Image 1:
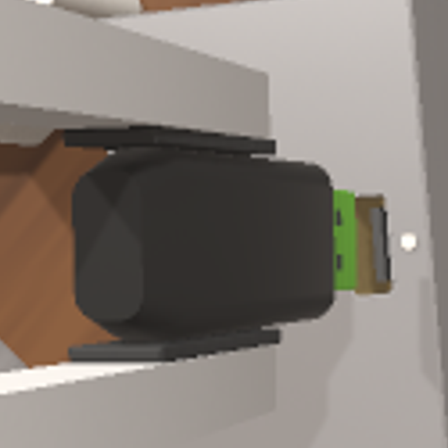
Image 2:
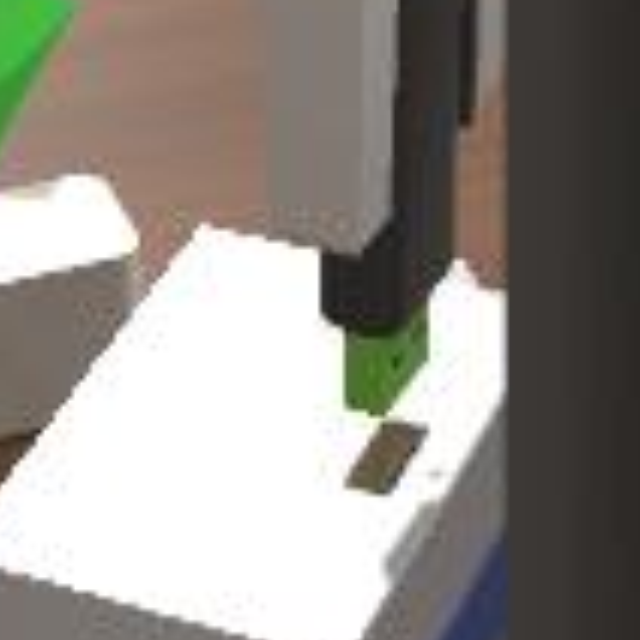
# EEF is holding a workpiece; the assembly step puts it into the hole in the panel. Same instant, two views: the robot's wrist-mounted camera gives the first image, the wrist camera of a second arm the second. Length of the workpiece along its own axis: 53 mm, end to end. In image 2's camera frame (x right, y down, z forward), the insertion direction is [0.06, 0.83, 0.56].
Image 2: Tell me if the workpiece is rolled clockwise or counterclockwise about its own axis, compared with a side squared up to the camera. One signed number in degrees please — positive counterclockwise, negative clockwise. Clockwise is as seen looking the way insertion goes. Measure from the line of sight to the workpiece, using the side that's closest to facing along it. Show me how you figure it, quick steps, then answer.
Across its tip, its midline runs from [367, 378] to [406, 389]
Square to the camera, that would run from [365, 383] to [408, 384]
So it's rolled about 24° clockwise
Answer: -24
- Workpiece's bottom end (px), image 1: [339, 240]
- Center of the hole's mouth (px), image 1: [369, 245]
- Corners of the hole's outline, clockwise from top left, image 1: [346, 197], [384, 193], [392, 293], [354, 296]
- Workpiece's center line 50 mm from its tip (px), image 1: [126, 245]
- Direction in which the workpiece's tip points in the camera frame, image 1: [0.21, -0.01, 0.98]
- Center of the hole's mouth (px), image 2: [386, 457]
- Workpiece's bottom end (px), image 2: [387, 384]
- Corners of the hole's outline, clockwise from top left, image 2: [384, 417], [430, 428], [387, 498], [341, 486]
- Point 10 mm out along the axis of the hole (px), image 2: [386, 382]
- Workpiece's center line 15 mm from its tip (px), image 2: [388, 267]
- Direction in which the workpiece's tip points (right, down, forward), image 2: [0.06, 0.83, 0.56]
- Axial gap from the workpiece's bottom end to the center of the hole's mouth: 9.2 mm
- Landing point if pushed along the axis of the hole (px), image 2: [386, 452]
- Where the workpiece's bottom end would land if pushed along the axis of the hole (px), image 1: [367, 239]
